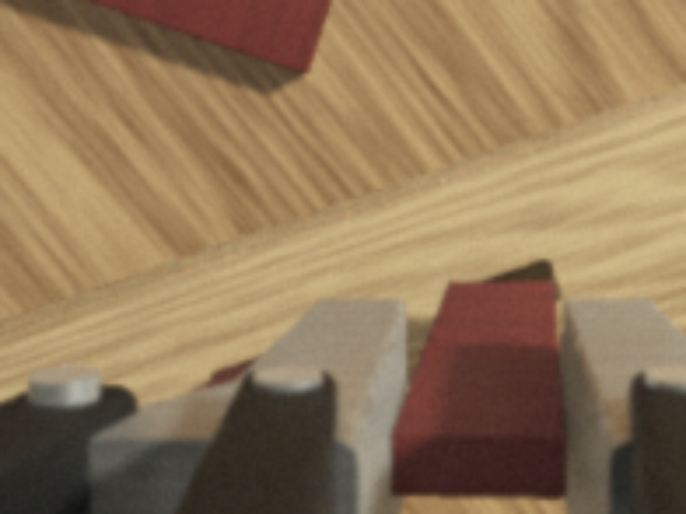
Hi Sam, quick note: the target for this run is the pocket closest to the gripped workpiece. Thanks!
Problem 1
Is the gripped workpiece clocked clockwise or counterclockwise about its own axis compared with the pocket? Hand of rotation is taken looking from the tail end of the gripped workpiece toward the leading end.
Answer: clockwise

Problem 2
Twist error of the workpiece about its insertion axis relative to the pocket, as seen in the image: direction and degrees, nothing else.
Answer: clockwise 19.2°

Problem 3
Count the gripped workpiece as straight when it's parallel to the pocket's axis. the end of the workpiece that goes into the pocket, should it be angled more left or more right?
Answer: left

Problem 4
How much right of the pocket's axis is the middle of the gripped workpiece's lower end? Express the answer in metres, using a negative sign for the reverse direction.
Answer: -0.001

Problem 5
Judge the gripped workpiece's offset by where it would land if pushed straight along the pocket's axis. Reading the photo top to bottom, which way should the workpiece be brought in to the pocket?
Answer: Toward the bottom

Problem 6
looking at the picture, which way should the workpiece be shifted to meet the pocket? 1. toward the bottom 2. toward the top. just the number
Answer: 1

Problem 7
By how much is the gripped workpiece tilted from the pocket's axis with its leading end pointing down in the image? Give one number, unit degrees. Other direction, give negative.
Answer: -0.9
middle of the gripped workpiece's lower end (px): [500, 301]
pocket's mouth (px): [503, 296]
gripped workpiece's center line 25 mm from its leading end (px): [494, 345]
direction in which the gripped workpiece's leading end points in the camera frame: [0.05, -0.13, 0.99]
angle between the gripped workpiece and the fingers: 2.8°
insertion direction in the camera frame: [0.00, -0.11, 0.99]

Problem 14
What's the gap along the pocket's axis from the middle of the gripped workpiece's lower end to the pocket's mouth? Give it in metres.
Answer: Hard to tell when looking along the axis: probably 0.000 to 0.013 m. A look from the side would help.
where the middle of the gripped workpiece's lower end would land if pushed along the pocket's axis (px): [499, 289]
